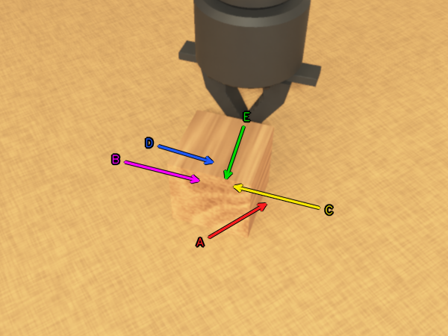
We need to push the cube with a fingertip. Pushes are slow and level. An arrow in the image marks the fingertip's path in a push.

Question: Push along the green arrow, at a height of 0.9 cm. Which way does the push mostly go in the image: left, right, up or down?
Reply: down

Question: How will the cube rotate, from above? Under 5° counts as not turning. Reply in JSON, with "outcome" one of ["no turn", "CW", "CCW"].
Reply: {"outcome": "no turn"}
